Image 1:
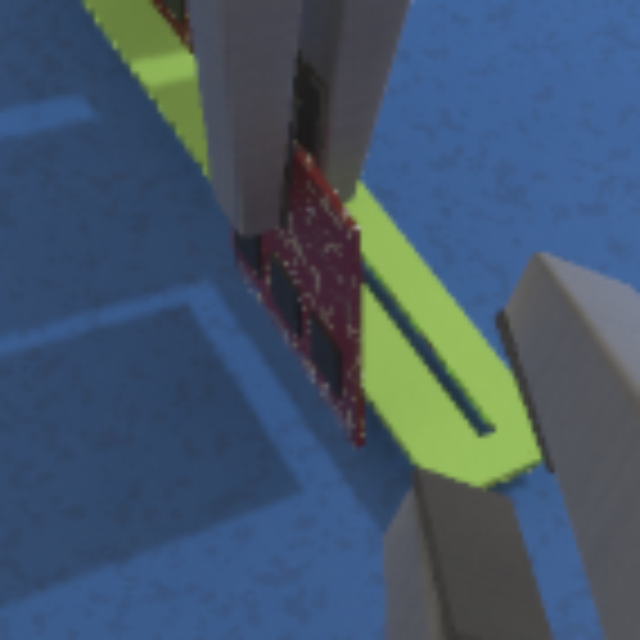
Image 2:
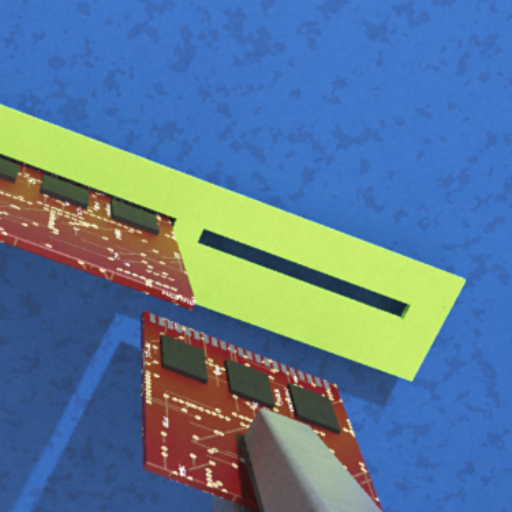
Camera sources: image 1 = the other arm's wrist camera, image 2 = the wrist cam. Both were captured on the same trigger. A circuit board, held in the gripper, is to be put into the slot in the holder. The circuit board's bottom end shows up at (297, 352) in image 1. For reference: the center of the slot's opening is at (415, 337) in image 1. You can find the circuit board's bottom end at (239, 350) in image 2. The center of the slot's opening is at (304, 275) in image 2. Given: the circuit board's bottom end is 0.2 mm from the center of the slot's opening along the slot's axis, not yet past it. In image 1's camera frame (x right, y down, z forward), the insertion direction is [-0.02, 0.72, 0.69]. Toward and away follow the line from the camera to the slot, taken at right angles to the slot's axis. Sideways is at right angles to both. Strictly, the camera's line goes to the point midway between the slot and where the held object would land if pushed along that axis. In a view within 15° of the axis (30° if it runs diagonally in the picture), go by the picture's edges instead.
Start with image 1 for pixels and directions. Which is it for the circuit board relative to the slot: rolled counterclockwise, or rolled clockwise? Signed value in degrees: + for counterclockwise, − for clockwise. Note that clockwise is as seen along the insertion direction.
-2

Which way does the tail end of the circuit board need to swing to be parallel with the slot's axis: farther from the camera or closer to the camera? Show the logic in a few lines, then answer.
If it were straight, the circuit board would be seen about 40° from end-on
It's seen about 37° from end-on
Its tail end leans 40 - 37 = 3° closer to the camera, so its leading end points farther from the camera
So: Farther

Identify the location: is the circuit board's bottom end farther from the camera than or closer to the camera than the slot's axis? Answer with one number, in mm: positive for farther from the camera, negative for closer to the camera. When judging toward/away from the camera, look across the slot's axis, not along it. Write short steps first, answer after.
Image 1: leading end at (297, 352), slot at (415, 337)
Image 2: leading end at (239, 350), slot at (304, 275)
Let g be the gap along the axis, d the offset away from image 1's camera, and s the offset to the right in image 1
s ≈ -19.6 mm
In image 1 it looks -5.8 mm out along the axis: 0.65 g + 0.76 d + 0.03 s = -5.8
In image 2 it looks 5.6 mm out along the axis: 0.37 g - 0.93 d + 0.05 s = 5.6
Solving: g = 0.2 mm, d = -7.0 mm
So: -7.0

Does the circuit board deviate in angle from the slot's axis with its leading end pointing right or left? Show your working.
Leading end at (297, 352)
30 mm back along its center line: (290, 238)
If it were straight, that would be at (309, 230)
The difference has a component of 17.9 px left
At about 6.36 px/mm, that's 17.9 / 6.36 = 2.8 mm
Its tail end leans asin(2.8 / 30) = 5° that way, so its leading end points right
So: Right
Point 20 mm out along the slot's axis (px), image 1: (429, 258)
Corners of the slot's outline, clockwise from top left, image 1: (339, 251), (356, 244), (497, 430), (479, 438)
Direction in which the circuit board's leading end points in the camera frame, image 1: [0.09, 0.68, 0.72]
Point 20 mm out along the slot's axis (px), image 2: (327, 307)
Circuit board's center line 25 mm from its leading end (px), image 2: (252, 413)
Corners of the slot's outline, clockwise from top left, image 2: (203, 228), (411, 304), (403, 320), (196, 244)
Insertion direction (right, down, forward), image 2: [0.00, -0.34, 0.94]
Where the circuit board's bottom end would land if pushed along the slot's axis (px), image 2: (239, 350)
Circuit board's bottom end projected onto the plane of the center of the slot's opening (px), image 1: (297, 353)
